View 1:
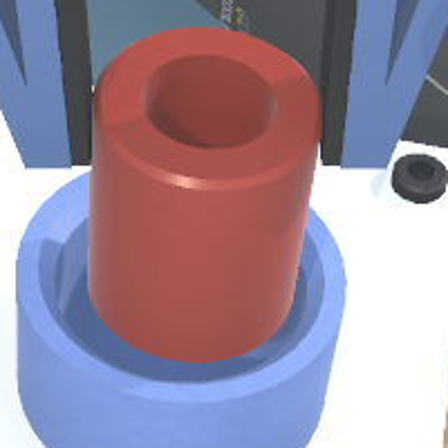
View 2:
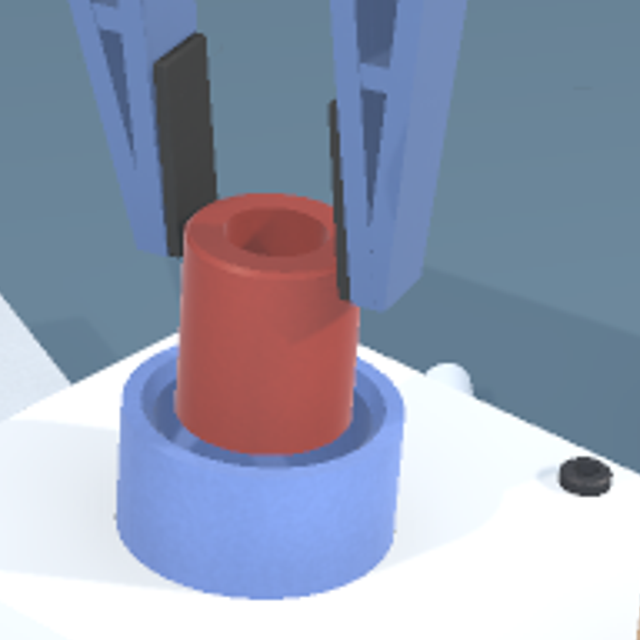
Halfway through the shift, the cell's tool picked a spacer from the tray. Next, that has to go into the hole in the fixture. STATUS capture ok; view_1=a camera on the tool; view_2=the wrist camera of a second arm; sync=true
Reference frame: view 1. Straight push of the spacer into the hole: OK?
Yes. It's lined up and straight, so push it straight in.
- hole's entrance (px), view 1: (182, 272)
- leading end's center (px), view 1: (190, 282)
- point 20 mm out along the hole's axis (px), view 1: (200, 85)
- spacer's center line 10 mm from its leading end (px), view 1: (199, 194)
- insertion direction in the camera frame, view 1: [-0.08, 0.52, 0.85]
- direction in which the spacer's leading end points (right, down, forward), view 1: [-0.08, 0.52, 0.85]
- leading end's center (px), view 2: (263, 409)
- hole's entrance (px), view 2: (264, 403)
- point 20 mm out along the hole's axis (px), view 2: (276, 221)
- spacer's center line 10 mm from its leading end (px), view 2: (269, 319)
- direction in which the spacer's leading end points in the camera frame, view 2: [-0.10, 0.88, 0.46]
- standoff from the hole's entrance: 0.2 mm
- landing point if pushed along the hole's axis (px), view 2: (263, 410)
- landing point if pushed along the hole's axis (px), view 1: (190, 283)
